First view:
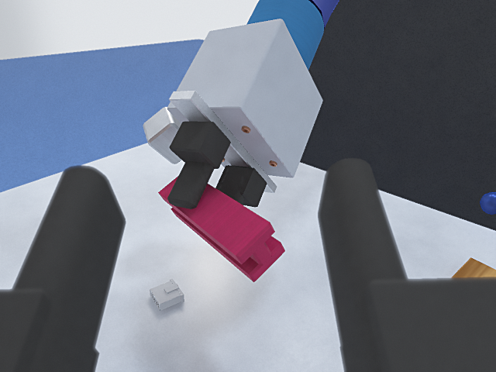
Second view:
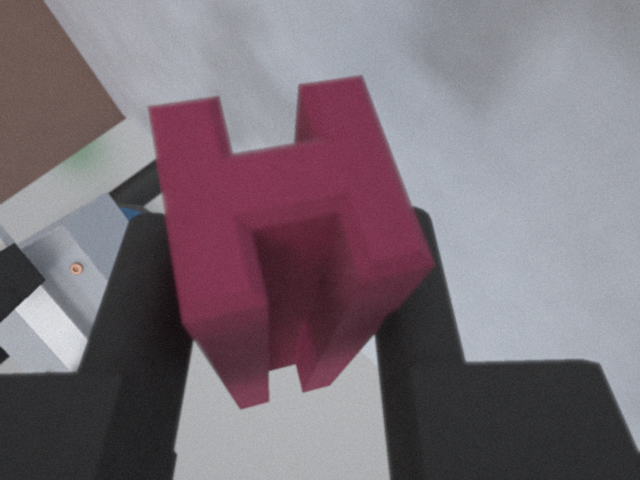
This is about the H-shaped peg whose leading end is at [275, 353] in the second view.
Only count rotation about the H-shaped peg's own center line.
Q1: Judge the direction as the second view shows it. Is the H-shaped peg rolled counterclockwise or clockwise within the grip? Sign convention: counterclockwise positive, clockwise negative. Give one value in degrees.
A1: 14
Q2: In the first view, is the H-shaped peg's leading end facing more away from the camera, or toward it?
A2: Toward
